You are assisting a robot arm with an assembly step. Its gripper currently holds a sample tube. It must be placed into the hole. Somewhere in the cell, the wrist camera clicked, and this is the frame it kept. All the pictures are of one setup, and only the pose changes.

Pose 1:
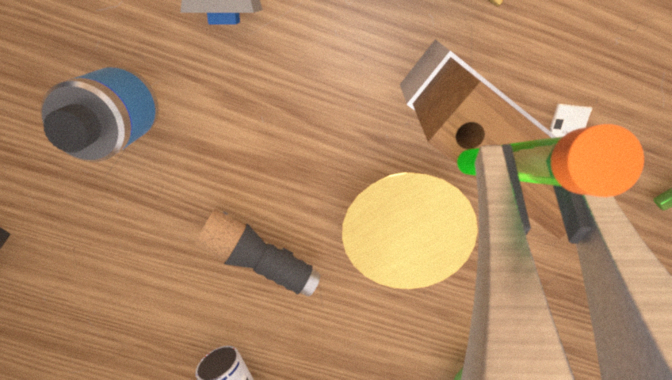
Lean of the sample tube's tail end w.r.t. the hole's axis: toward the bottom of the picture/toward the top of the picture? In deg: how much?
22° up
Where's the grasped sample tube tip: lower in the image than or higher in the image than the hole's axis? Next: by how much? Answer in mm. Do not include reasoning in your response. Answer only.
9 mm lower
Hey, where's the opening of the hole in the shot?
(470, 135)
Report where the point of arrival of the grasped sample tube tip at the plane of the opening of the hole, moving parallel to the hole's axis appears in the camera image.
(468, 159)

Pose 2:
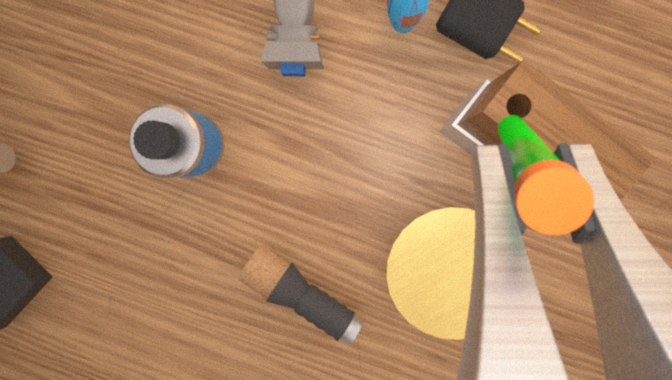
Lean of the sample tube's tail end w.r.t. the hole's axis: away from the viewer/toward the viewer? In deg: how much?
16° toward
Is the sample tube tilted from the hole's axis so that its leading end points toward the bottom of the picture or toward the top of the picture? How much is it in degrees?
7° up
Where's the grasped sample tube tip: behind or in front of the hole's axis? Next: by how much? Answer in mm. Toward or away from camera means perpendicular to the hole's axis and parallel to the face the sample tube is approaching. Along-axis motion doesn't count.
15 mm in front
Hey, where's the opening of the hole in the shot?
(518, 106)
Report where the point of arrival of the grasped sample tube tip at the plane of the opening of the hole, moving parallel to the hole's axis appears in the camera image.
(488, 134)

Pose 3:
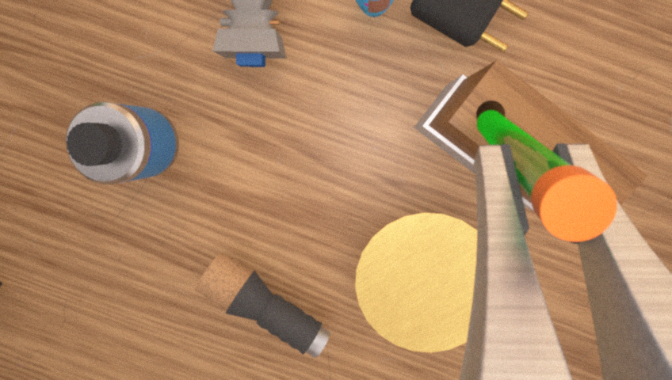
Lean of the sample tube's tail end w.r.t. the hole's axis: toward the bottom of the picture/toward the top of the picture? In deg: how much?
10° down
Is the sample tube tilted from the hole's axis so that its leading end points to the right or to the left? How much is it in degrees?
6° right
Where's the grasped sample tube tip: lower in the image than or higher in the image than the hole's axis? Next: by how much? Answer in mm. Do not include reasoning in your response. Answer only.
3 mm lower
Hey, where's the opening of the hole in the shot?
(490, 114)
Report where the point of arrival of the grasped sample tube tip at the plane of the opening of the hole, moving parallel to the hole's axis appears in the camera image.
(488, 123)

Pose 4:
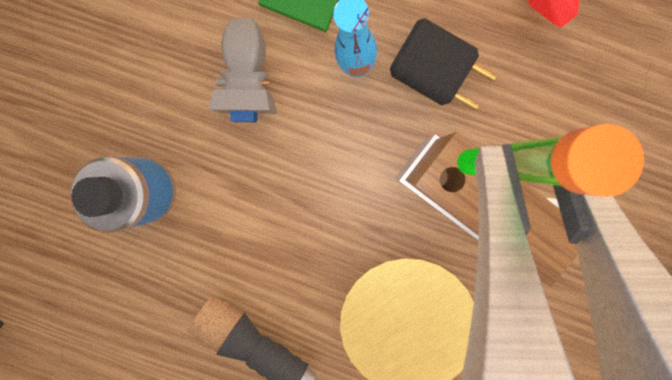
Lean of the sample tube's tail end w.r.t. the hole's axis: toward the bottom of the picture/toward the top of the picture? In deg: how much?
0°
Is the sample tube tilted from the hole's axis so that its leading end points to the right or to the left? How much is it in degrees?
0°
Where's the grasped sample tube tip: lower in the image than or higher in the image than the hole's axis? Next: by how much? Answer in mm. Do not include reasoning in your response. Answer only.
7 mm higher
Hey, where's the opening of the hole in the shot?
(452, 179)
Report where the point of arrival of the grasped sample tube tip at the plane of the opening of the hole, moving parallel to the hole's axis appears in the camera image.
(460, 162)

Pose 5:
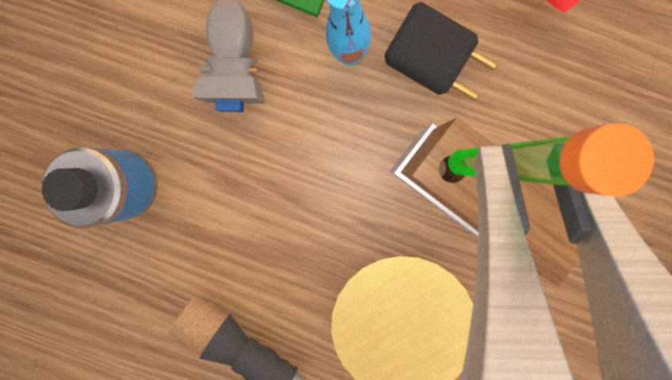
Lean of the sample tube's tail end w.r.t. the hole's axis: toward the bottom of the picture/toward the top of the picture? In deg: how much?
0°
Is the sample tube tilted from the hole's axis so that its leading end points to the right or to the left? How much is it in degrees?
2° left
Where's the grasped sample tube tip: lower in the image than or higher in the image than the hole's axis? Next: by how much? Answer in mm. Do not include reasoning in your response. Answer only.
2 mm higher
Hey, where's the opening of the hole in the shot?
(452, 169)
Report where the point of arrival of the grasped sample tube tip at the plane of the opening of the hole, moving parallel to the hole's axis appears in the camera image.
(459, 162)

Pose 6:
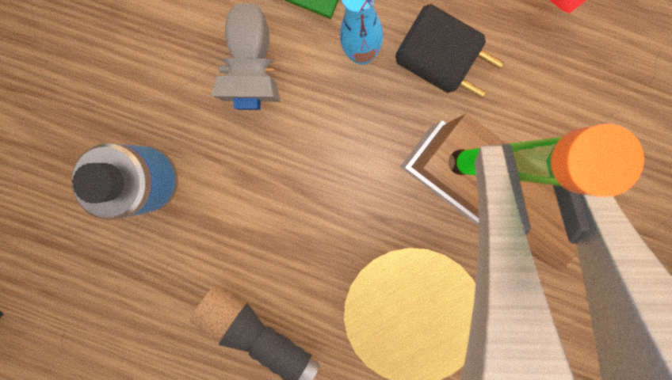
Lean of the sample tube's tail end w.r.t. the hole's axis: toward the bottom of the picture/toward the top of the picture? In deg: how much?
0°
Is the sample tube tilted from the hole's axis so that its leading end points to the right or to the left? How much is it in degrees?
0°
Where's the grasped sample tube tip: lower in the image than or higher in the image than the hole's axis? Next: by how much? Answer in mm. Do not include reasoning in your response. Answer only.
0 mm
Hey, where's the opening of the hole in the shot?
(461, 162)
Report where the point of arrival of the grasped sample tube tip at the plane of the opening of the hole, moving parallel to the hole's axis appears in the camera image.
(461, 162)
